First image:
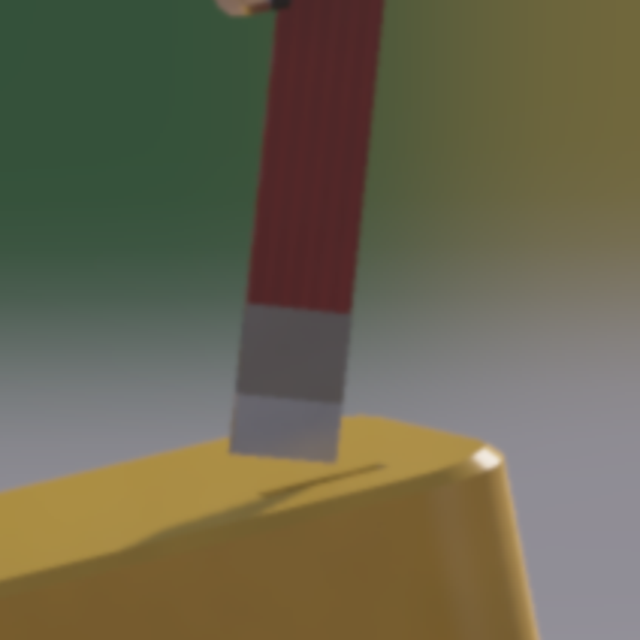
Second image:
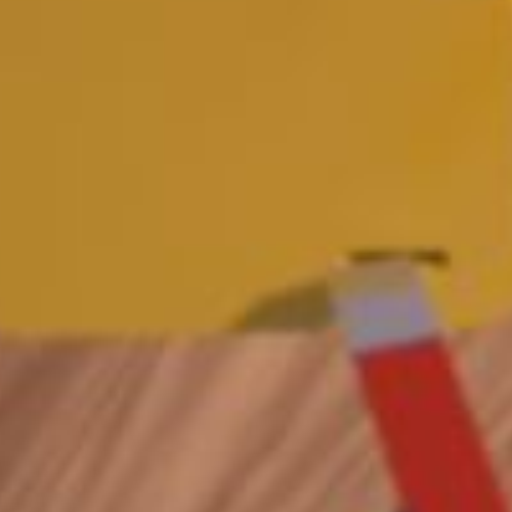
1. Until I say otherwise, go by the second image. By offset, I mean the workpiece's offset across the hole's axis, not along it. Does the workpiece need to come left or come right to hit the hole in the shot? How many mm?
Right, 2.3 mm

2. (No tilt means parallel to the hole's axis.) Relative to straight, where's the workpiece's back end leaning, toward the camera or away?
It's leaning toward the camera.

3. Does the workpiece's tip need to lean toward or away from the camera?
It needs to lean toward the camera.

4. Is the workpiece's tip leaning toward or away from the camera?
It's leaning away from the camera.

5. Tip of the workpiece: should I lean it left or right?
Right.

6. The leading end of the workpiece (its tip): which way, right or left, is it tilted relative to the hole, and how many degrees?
Left, 17.6°

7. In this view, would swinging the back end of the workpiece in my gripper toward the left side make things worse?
No
